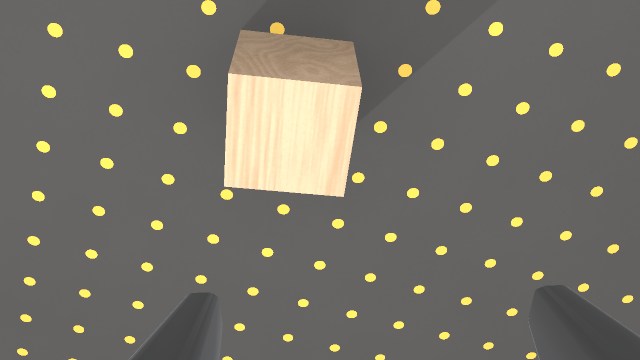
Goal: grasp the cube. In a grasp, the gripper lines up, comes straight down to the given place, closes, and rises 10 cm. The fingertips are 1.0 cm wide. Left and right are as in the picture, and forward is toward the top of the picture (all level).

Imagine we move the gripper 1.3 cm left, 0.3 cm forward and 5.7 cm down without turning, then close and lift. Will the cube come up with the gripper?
Yes

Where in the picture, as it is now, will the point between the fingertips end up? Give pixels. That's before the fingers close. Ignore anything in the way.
(298, 126)
